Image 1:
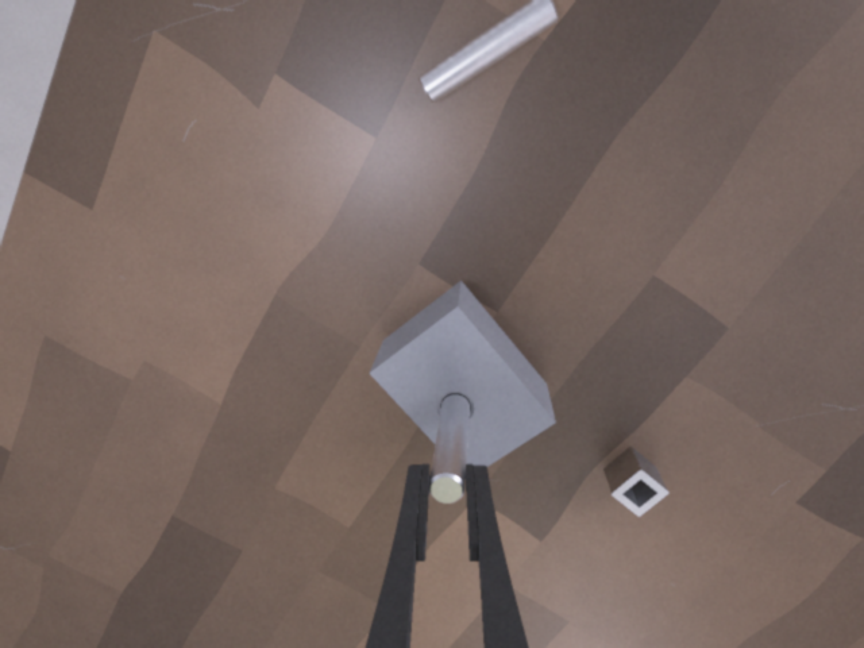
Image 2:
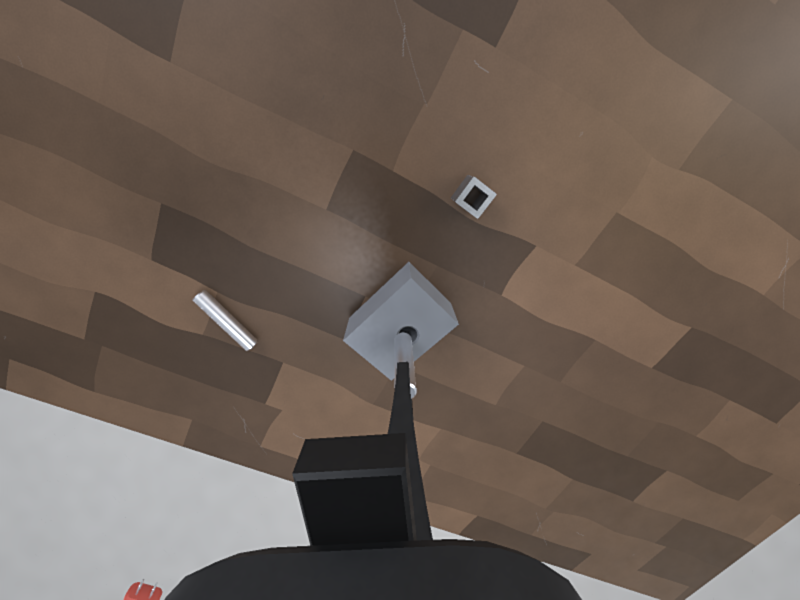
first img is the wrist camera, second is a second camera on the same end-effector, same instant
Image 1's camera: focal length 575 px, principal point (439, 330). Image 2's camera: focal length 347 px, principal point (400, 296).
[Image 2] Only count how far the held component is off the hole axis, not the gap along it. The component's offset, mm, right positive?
-3.1 mm
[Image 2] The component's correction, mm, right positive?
3.1 mm
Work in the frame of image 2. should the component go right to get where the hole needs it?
yes
